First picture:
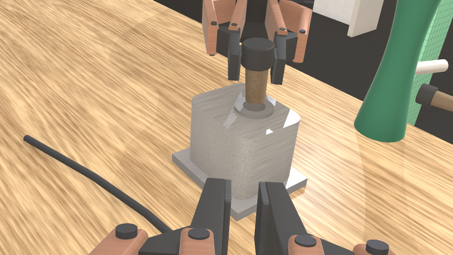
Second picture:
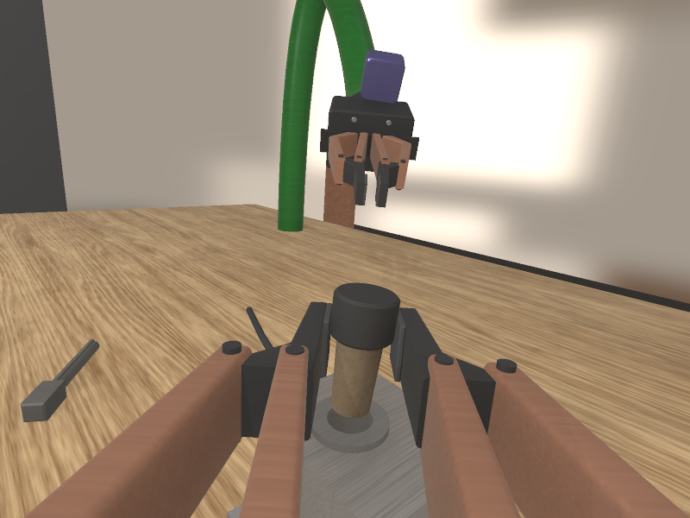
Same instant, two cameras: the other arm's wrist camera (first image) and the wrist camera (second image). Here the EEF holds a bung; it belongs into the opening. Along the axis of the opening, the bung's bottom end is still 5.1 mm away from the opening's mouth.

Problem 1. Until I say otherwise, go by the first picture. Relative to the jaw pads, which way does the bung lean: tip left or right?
Right

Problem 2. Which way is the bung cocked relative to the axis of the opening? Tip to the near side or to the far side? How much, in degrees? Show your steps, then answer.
Tip at (255, 99)
30 mm back along its center line: (257, 60)
If it were straight, that would be at (260, 60)
The difference has a component of 0.2 px to the near side
At about 0.6 px/mm, that's 0.2 / 0.6 = 0.3 mm
Its back end leans asin(0.3 / 30) = 1° that way, so its tip points to the far side
Answer: Far side, 1°

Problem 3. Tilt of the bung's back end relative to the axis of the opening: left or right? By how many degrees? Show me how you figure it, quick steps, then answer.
Tip at (255, 99)
30 mm back along its center line: (257, 60)
If it were straight, that would be at (260, 60)
The difference has a component of 2.9 px left
At about 1.48 px/mm, that's 2.9 / 1.48 = 2.0 mm
Its back end leans asin(2.0 / 30) = 4° that way, so its tip points right
Answer: Left, 4°
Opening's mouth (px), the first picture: (254, 105)
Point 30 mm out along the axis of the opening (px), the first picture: (259, 67)
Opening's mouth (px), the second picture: (349, 417)
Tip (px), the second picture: (350, 405)
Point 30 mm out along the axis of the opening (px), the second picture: (355, 341)
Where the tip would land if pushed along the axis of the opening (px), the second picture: (349, 417)
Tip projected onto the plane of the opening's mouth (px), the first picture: (254, 105)
